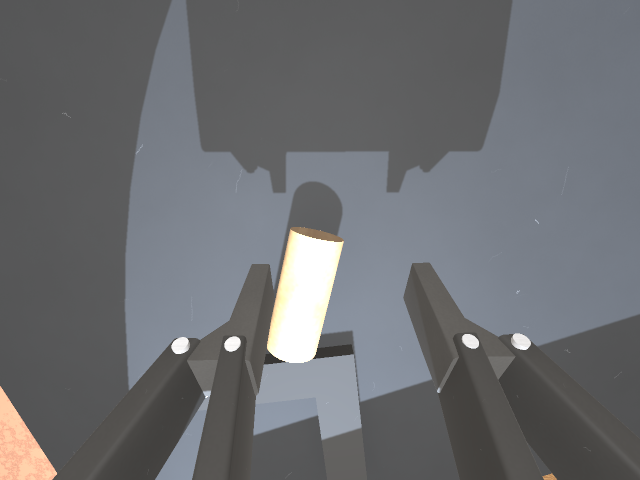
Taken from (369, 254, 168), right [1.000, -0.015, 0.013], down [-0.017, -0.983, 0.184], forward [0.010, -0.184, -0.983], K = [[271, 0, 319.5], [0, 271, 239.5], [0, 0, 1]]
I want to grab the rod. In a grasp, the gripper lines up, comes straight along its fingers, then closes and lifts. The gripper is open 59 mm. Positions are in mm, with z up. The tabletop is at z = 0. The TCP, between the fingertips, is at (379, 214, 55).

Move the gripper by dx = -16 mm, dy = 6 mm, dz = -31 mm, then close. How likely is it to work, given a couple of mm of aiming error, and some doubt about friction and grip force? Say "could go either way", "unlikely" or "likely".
could go either way
